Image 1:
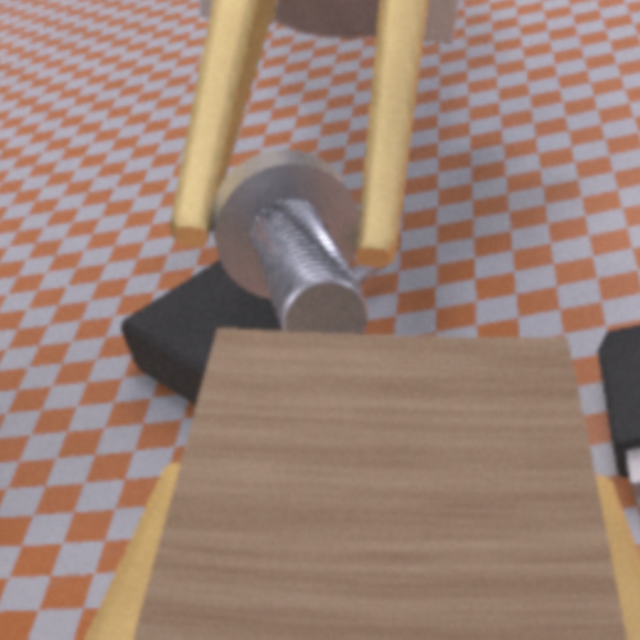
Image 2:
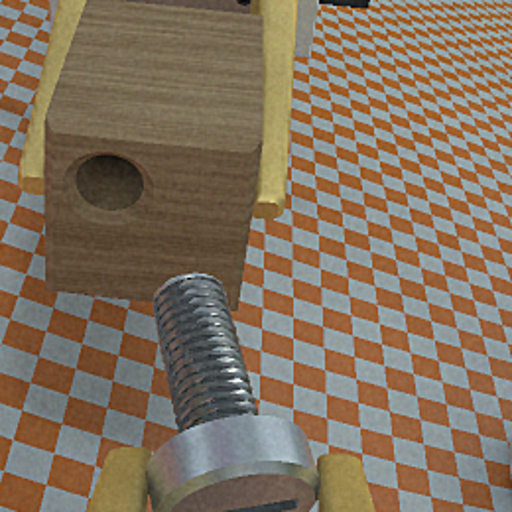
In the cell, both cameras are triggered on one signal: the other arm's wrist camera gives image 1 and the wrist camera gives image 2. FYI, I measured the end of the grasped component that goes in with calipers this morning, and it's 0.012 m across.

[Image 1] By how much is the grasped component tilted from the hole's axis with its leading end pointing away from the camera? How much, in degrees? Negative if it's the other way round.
-6
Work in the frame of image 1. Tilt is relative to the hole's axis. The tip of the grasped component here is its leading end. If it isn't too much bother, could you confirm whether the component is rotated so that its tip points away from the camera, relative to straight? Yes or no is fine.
No
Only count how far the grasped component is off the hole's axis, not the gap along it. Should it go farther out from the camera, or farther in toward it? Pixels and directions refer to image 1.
Farther in toward the camera, 1.4 mm.
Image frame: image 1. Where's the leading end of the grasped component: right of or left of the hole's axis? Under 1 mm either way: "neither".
Left
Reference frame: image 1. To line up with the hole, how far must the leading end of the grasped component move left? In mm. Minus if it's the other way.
-15.9
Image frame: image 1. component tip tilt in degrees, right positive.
14
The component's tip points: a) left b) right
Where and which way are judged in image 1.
b
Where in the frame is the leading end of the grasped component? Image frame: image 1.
(325, 319)
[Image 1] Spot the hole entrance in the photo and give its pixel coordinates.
(452, 422)
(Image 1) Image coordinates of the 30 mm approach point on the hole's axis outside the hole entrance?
(447, 292)
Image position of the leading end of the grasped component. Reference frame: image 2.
(188, 296)
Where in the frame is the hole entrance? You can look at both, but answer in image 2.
(108, 189)
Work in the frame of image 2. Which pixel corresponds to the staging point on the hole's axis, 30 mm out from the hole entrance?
(82, 305)
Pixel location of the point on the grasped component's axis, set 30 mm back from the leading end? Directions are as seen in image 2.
(226, 454)
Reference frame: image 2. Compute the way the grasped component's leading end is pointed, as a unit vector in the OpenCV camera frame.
[-0.18, -0.57, 0.80]
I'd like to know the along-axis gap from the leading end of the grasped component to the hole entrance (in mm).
24.1 mm
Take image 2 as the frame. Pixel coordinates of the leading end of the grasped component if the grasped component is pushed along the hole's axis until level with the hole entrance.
(197, 204)
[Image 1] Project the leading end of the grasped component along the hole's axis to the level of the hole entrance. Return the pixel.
(312, 426)
